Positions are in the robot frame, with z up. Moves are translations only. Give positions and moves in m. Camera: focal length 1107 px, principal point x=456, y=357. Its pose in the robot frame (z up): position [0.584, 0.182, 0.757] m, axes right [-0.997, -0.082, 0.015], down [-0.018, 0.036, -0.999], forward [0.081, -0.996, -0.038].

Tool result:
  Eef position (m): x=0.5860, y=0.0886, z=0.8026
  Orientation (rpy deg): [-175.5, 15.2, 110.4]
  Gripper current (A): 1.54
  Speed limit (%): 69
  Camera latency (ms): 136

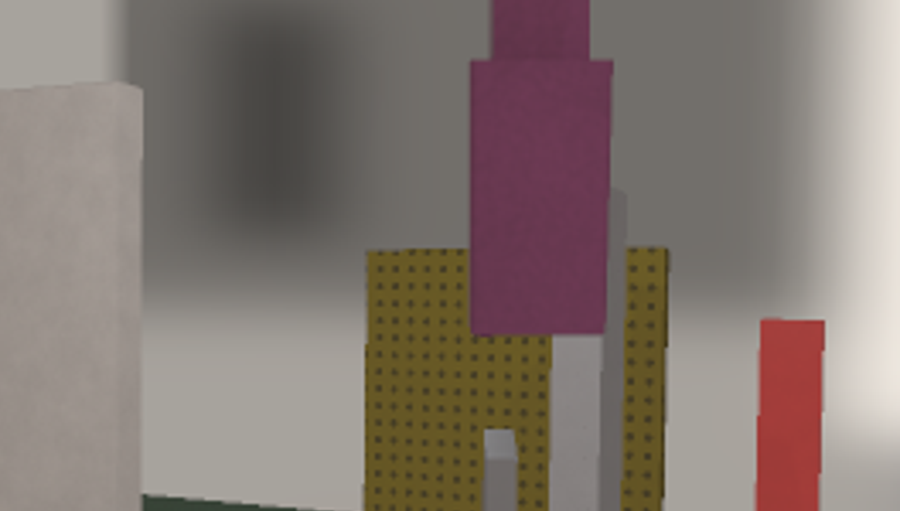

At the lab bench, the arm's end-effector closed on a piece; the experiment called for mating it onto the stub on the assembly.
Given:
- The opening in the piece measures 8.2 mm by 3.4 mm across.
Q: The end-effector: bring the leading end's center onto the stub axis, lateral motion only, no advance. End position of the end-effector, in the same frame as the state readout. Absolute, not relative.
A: x=0.5887, y=0.0911, z=0.8020

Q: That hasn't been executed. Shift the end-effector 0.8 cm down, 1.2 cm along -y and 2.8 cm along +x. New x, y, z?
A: x=0.6140, y=0.0766, z=0.7946

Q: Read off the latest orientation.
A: [-175.5, 15.2, 110.4]
